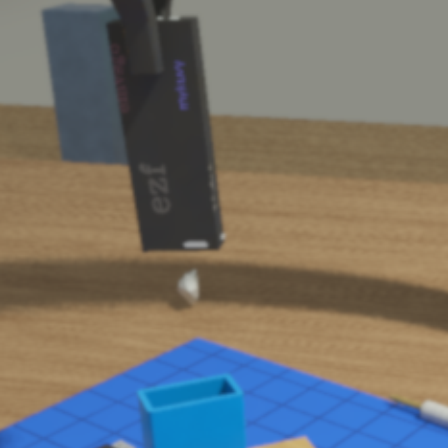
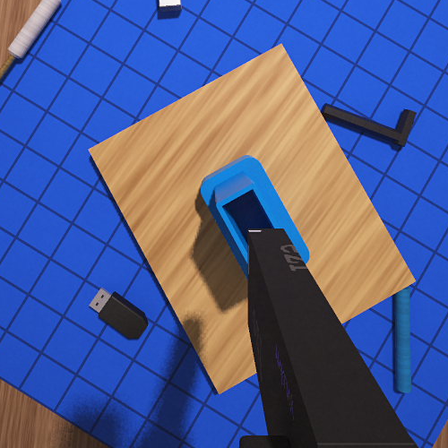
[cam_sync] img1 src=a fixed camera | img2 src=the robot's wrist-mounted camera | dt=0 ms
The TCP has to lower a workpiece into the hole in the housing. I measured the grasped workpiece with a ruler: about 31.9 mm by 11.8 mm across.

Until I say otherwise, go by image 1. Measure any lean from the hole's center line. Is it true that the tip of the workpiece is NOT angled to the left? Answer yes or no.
yes
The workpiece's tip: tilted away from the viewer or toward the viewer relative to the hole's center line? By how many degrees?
toward, 1 degree
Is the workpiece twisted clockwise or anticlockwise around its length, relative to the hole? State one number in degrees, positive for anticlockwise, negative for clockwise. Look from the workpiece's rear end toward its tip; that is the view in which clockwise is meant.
-29
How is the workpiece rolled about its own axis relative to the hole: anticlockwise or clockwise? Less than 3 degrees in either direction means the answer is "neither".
clockwise
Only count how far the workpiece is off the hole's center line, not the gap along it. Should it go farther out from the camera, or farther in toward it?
Farther in toward the camera, 4.0 mm.
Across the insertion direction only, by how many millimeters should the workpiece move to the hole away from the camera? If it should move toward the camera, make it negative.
-4.0 mm
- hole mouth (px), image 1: (190, 392)
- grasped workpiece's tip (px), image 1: (183, 247)
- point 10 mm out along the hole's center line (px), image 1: (188, 372)
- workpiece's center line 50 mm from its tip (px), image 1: (166, 124)
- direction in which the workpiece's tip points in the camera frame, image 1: [0.04, 0.88, 0.47]
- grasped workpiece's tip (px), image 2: (265, 276)
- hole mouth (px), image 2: (255, 231)
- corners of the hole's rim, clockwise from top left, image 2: (221, 206), (252, 188), (290, 256), (259, 274)
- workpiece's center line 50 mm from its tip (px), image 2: (298, 373)
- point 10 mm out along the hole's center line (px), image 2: (258, 236)
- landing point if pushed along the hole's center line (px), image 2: (246, 228)
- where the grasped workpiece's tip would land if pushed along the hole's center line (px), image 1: (195, 387)
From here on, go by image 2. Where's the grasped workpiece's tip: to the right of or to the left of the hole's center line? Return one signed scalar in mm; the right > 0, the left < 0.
-4.6
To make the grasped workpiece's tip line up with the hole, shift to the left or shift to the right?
right
